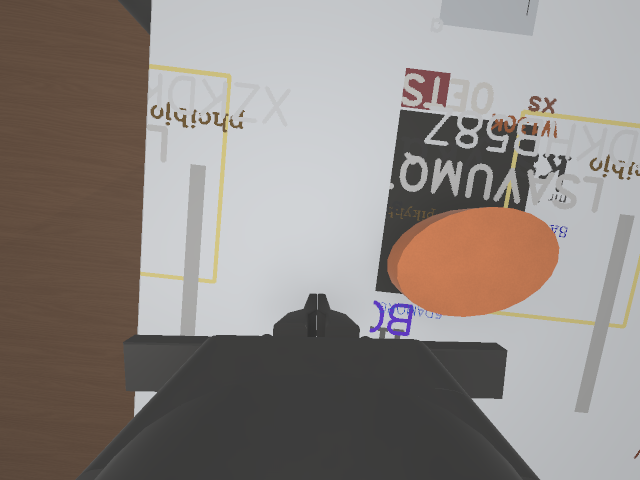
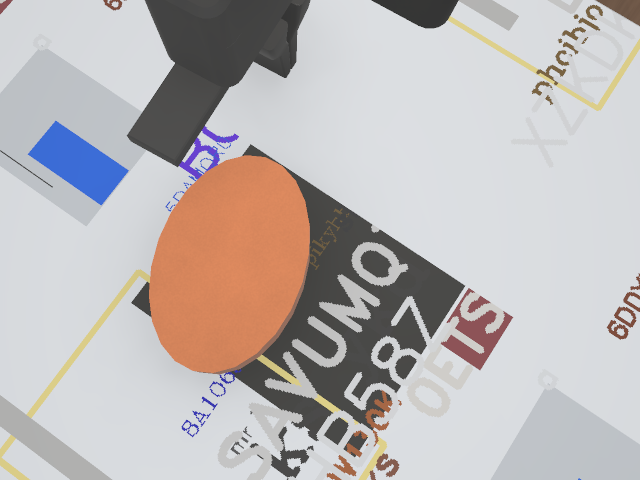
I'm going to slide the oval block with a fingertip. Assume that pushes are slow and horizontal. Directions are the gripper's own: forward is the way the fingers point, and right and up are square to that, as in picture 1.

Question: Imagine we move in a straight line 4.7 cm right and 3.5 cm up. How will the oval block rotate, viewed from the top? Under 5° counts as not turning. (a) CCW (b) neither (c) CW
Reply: c
